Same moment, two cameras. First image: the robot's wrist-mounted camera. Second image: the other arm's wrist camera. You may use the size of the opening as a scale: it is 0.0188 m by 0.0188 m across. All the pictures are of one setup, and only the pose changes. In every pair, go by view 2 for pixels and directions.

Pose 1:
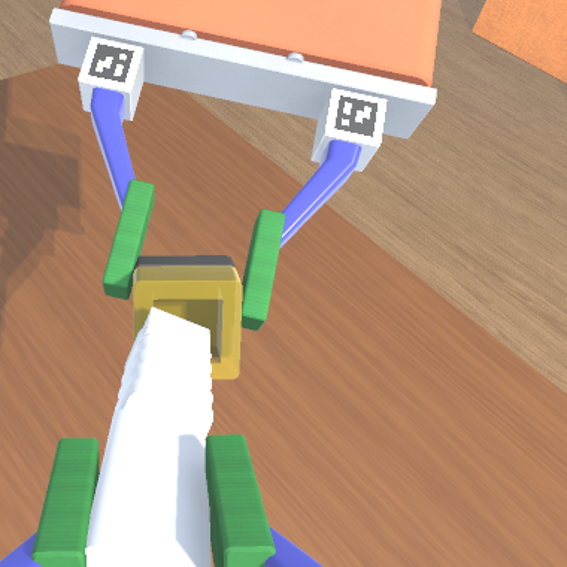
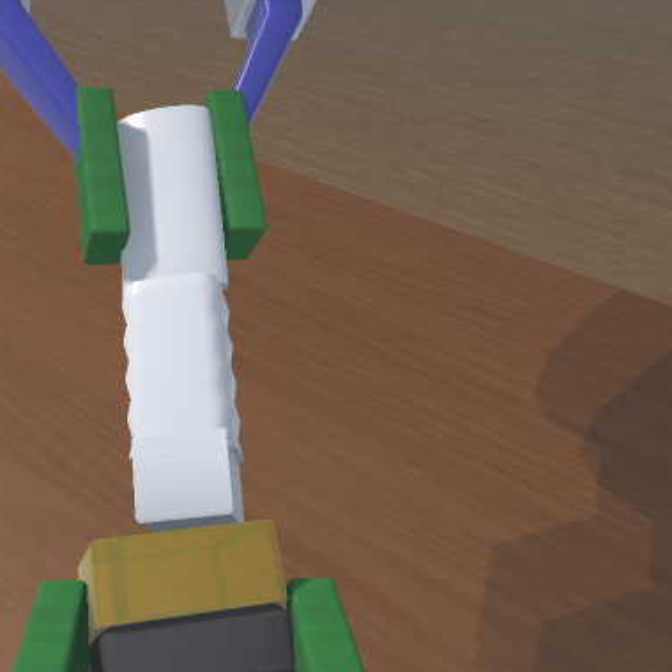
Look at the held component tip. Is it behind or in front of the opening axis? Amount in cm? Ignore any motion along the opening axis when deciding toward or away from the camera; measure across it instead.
0.31 cm behind

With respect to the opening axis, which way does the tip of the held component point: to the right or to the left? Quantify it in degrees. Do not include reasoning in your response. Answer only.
4.3° left
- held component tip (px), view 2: (192, 525)
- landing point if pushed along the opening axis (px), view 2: (195, 542)

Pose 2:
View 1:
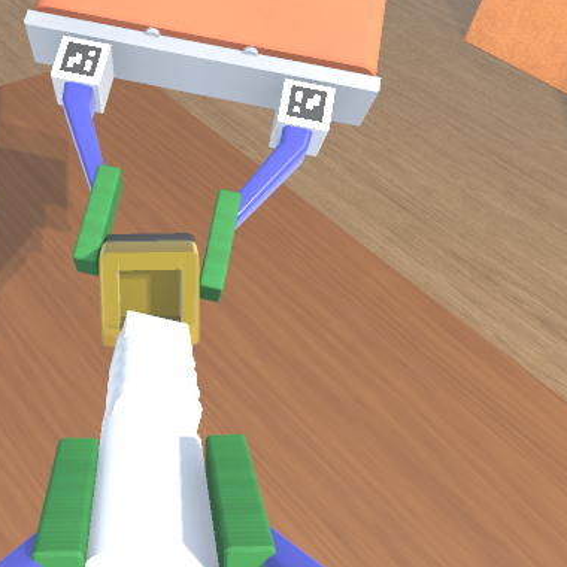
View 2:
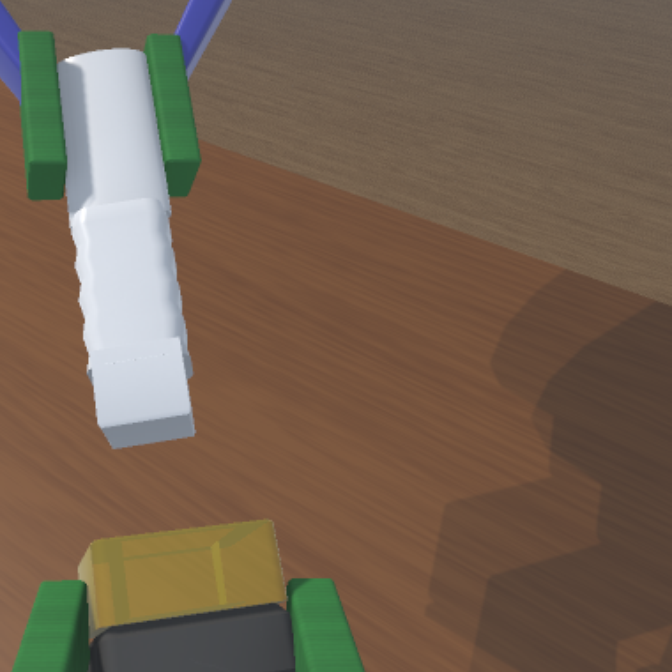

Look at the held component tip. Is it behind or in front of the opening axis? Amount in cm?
0.45 cm behind

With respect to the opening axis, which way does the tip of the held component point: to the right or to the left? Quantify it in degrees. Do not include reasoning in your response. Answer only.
0.0°
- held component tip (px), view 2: (149, 432)
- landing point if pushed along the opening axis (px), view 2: (165, 548)

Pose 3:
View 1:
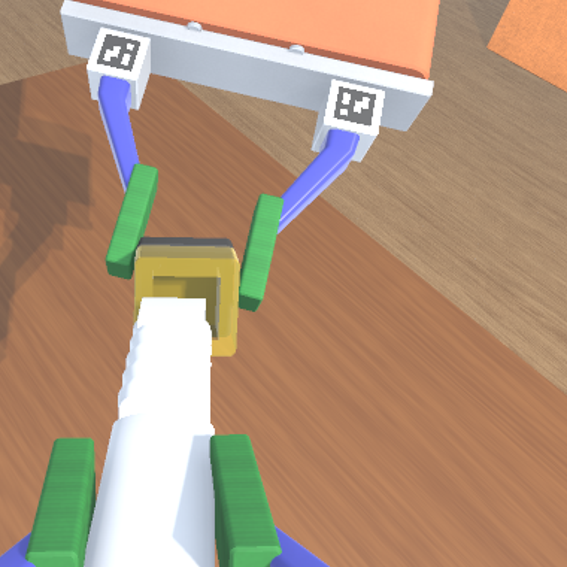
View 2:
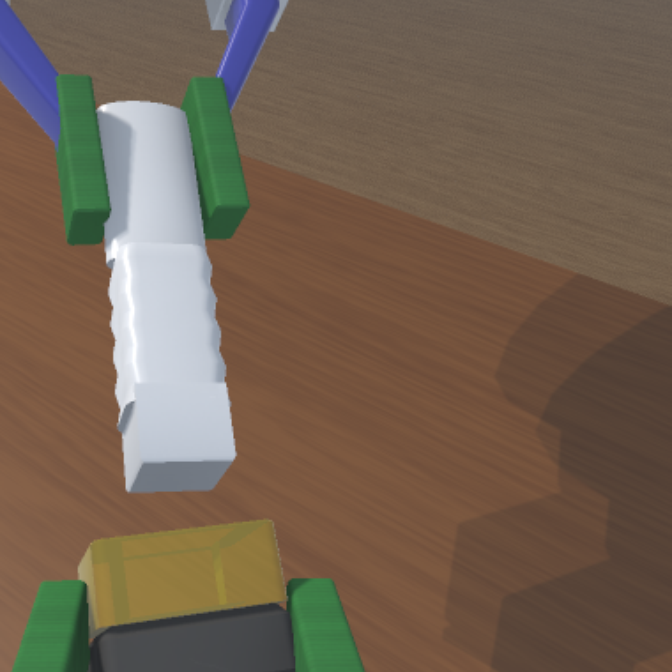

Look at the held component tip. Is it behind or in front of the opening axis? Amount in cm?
0.10 cm behind

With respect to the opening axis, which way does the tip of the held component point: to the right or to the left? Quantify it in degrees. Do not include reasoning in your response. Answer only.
2.5° left
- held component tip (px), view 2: (179, 477)
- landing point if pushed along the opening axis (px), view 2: (189, 541)

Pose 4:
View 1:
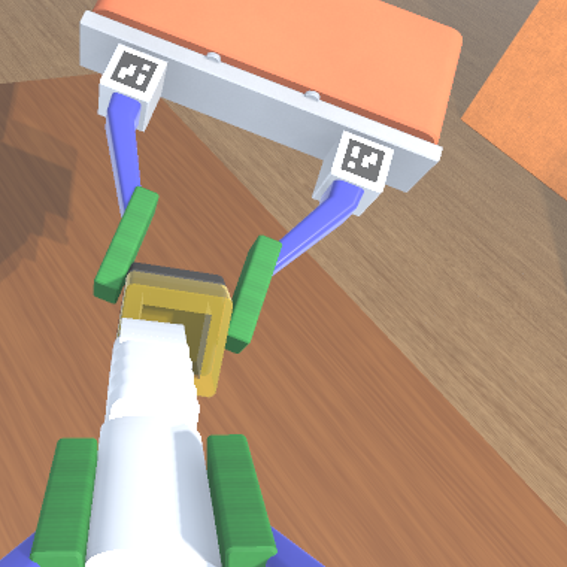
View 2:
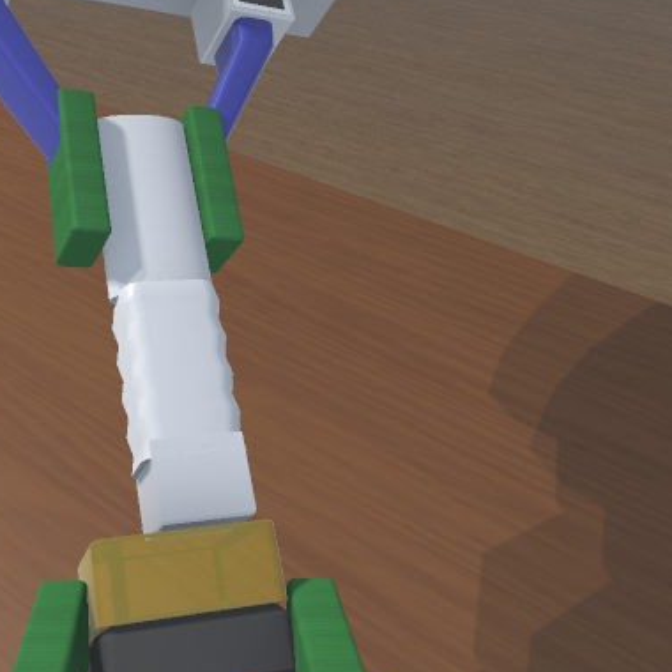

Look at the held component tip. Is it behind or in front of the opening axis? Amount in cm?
0.32 cm behind

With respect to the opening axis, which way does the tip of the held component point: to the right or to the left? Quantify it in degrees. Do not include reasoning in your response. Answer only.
0.4° right
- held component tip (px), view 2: (198, 528)
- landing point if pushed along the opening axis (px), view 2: (200, 541)

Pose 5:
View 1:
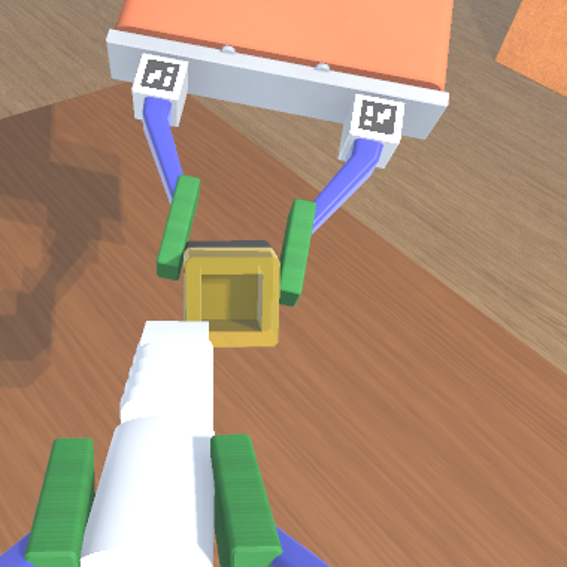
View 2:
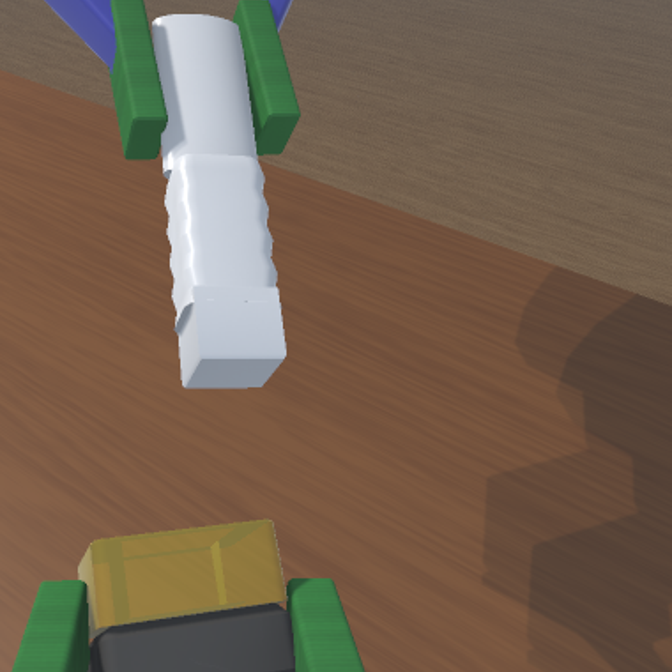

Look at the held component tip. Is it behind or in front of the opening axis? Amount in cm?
0.66 cm behind

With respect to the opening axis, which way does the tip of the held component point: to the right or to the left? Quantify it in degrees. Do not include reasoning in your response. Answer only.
4.0° left
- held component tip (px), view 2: (232, 374)
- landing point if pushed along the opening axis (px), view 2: (261, 534)

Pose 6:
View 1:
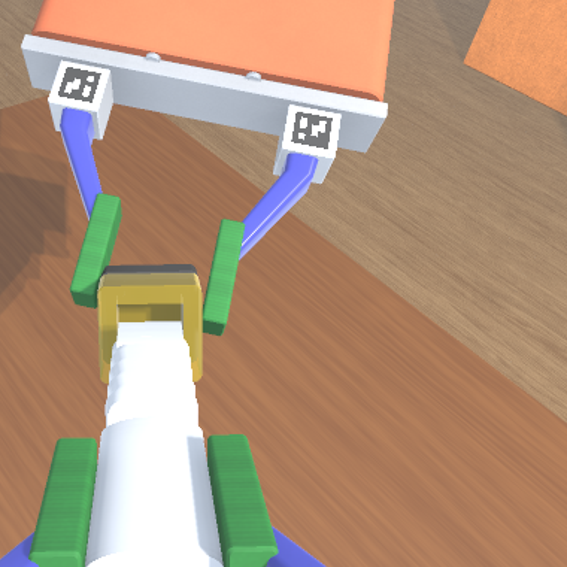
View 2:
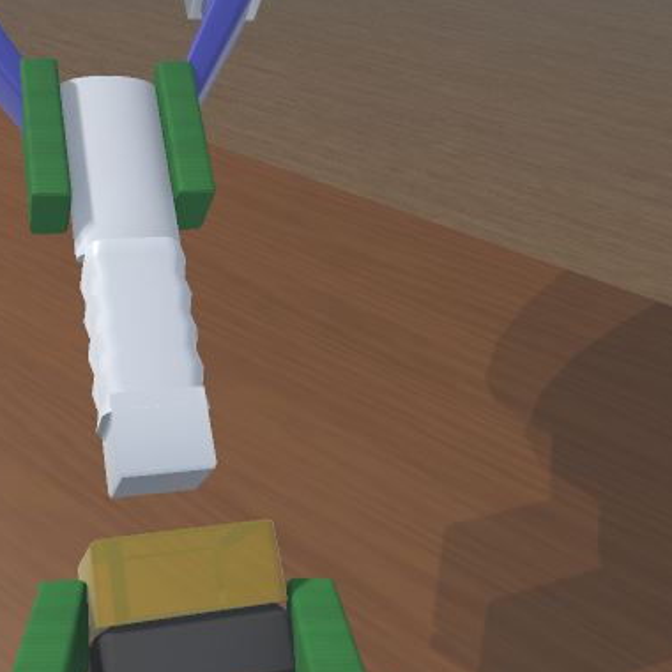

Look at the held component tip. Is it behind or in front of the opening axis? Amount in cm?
0.00 cm

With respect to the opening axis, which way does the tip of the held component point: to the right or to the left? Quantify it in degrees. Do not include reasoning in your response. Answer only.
0.0°
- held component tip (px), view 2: (161, 483)
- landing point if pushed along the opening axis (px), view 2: (169, 543)
